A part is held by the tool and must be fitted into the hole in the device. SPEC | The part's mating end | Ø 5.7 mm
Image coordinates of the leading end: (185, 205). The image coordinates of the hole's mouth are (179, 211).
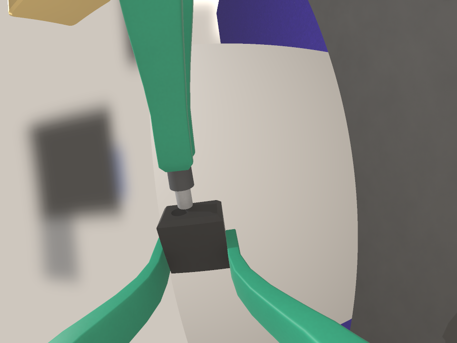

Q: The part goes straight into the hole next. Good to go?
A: No. Tilt the part's rear end 3° to the far side, pivoting on its leading end. Shift the part 2.5 mm left and 2.1 mm to the near side. Then slide it straight in.
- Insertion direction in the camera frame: [0.12, 0.95, 0.30]
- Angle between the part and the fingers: 0°
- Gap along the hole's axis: 0.9 mm
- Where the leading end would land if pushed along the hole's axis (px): (185, 207)
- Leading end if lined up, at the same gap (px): (179, 209)
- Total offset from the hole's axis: 3.2 mm
